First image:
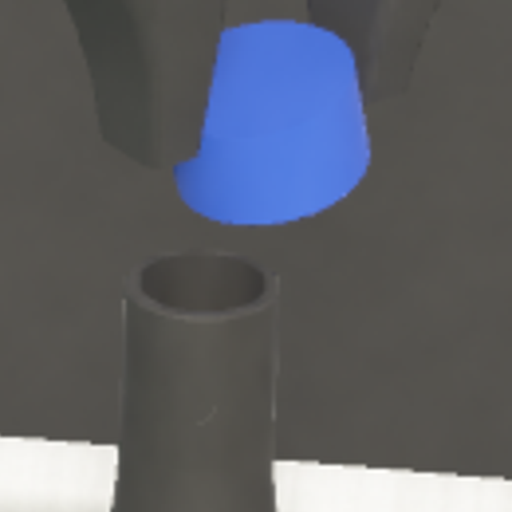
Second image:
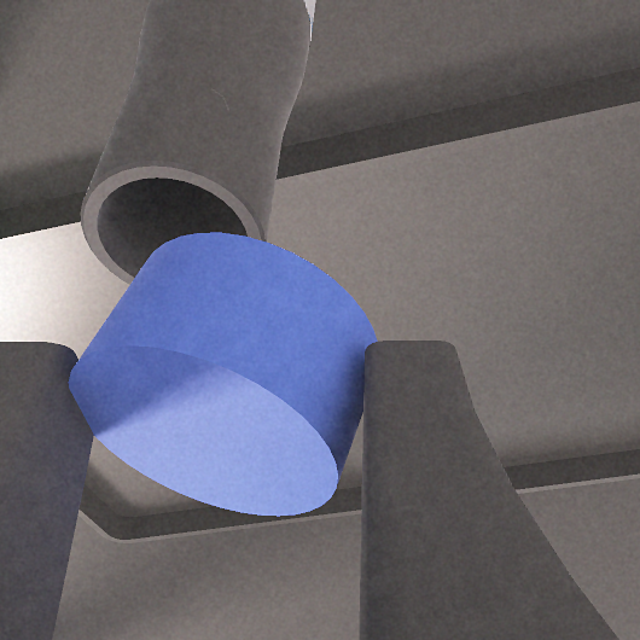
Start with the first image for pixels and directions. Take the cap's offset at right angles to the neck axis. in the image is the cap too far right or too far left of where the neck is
too far right
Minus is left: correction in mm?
-7.1 mm
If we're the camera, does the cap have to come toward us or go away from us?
toward us
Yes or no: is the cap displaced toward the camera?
No
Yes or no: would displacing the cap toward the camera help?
Yes
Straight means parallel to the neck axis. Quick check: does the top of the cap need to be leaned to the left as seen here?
No.
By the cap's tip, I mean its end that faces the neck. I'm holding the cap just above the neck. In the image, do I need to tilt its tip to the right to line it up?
No
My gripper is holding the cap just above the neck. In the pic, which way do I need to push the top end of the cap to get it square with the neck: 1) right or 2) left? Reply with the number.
1
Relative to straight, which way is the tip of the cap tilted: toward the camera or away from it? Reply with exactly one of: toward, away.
away
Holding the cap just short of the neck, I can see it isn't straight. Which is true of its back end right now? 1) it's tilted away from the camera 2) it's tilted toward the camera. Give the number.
2
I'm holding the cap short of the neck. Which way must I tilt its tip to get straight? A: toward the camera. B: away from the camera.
A
